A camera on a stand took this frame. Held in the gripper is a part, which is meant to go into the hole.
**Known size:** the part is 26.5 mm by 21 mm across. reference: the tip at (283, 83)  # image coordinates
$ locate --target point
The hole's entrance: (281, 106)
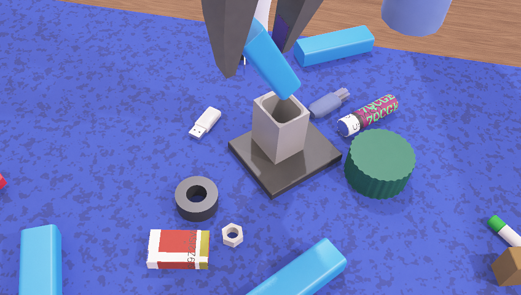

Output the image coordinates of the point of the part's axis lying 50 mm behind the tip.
(261, 53)
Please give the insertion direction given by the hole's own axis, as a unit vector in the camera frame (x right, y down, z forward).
[-0.05, 0.61, 0.79]
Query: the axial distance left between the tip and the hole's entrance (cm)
2.61 cm
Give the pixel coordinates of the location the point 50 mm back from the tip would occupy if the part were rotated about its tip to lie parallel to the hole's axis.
(289, 34)
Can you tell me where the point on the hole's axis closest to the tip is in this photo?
(284, 84)
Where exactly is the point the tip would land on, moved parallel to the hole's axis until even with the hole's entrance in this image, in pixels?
(280, 105)
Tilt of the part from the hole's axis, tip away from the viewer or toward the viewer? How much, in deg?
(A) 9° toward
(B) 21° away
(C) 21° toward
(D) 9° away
B
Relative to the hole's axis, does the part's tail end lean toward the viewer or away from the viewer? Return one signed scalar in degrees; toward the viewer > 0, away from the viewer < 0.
21
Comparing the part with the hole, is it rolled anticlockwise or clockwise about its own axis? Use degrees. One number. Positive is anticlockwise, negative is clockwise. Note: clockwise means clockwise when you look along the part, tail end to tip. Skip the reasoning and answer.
0
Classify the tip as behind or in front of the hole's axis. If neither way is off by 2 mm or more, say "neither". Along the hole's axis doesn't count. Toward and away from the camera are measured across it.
neither
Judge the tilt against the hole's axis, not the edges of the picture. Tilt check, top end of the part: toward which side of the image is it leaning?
Left
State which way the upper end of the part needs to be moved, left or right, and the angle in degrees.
Right, 22 degrees
